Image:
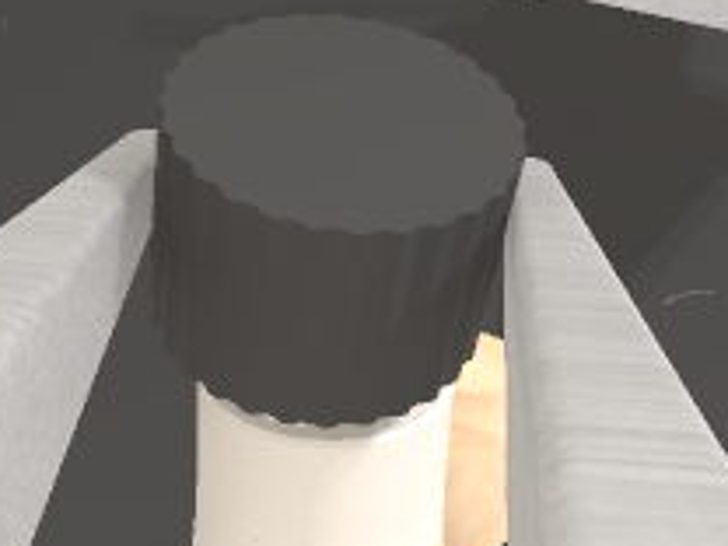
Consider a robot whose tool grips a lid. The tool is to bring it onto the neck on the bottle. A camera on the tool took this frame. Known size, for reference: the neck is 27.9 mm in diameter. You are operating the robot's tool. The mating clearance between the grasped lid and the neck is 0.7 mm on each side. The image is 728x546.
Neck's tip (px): [327, 367]
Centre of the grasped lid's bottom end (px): [317, 300]
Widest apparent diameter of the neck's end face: 246 px
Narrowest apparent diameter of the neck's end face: 133 px
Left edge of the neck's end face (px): [204, 363]
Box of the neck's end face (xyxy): [203, 306, 449, 439]
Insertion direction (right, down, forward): [-0.08, 0.91, 0.40]
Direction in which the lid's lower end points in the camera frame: [-0.17, 0.79, 0.60]
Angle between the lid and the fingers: 77°
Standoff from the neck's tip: 9 mm
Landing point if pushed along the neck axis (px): [314, 376]

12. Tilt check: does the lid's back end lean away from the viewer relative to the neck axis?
No

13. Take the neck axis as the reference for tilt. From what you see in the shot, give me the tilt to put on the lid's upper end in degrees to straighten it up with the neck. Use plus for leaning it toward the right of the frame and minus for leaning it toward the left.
-4°

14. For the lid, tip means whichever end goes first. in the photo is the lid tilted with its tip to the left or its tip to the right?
left
